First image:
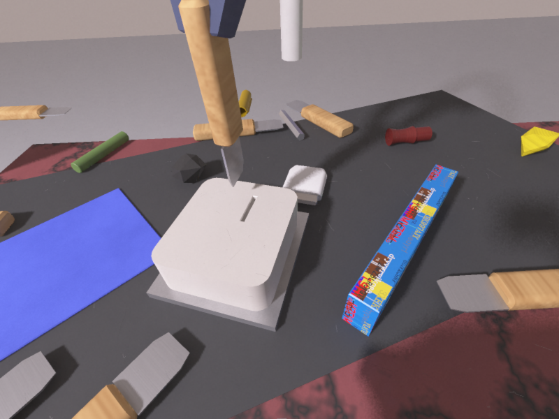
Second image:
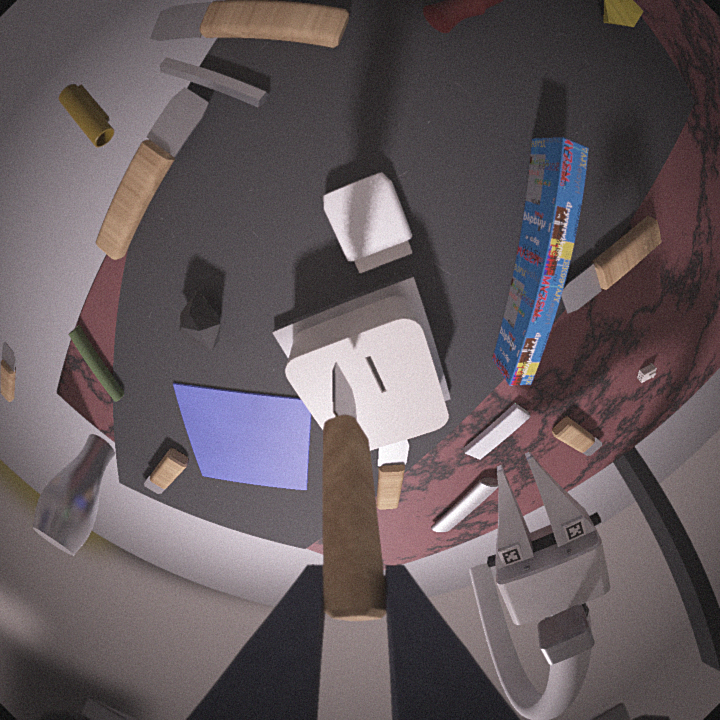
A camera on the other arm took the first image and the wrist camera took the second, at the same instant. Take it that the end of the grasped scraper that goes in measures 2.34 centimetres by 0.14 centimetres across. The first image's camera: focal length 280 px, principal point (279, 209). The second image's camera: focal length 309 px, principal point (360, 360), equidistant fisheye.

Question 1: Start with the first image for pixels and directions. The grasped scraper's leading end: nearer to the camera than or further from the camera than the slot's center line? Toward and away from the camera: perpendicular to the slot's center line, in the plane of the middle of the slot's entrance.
further
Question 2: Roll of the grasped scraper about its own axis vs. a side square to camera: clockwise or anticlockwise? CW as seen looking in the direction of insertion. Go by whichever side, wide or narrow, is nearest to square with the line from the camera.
clockwise
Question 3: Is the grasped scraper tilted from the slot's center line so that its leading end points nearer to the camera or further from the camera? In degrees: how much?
further, 3°
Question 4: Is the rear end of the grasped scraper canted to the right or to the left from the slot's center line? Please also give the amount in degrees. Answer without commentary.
left, 1°
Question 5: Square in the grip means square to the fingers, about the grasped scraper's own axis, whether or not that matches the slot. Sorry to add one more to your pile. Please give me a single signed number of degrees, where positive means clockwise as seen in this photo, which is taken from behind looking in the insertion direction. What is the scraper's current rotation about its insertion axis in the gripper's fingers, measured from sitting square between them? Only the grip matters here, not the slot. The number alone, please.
-22
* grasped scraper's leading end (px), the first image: (238, 178)
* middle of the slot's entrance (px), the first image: (248, 208)
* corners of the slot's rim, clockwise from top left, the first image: (253, 196), (256, 196), (244, 221), (240, 220)
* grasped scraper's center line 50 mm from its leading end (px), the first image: (223, 111)
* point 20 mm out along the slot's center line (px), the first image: (245, 185)
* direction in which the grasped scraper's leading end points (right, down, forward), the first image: [0.05, 0.67, 0.74]
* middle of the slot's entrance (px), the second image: (376, 374)
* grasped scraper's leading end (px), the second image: (344, 376)
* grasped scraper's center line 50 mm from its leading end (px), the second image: (348, 467)
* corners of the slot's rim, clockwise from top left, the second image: (365, 357), (370, 356), (386, 390), (382, 392)
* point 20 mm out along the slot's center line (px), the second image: (380, 400)
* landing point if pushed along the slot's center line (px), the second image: (344, 361)
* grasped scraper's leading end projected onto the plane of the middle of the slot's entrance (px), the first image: (240, 191)
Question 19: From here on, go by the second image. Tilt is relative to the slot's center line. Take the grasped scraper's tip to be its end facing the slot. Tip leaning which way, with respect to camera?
Toward the camera.
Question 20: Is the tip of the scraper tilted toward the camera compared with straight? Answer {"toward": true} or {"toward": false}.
{"toward": true}
